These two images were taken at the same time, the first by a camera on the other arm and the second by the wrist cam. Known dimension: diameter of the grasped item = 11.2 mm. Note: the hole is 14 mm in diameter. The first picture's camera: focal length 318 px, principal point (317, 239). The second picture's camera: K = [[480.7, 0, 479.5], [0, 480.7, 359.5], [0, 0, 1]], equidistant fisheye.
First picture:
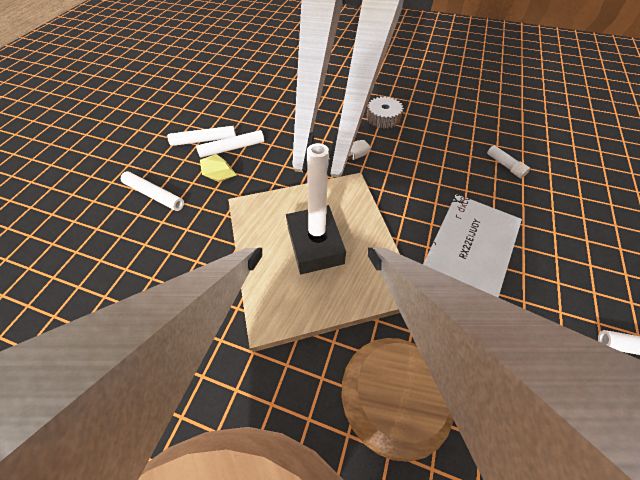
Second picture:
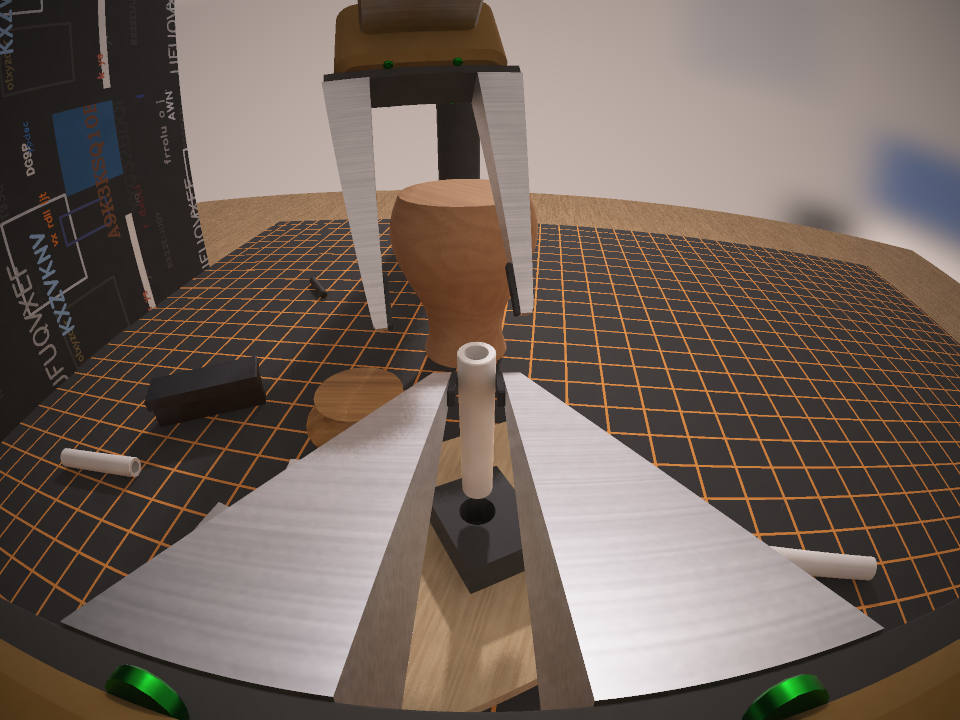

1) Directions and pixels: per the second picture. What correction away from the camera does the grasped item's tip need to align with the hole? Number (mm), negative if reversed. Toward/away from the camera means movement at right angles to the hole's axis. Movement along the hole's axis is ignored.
-3.2
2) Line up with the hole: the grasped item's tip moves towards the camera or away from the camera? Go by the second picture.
towards
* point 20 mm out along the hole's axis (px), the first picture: (317, 216)
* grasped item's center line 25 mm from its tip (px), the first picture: (317, 202)
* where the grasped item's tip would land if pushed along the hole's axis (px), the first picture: (317, 238)
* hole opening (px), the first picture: (318, 234)
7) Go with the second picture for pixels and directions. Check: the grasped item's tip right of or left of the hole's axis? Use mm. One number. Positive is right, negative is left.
0.1
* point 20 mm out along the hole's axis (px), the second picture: (477, 475)
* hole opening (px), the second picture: (477, 510)
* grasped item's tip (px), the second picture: (477, 486)
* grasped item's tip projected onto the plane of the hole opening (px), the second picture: (477, 504)
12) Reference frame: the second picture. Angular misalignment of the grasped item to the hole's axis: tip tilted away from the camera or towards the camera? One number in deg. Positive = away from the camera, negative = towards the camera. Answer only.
5
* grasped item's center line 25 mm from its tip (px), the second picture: (477, 441)
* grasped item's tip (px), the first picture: (317, 229)
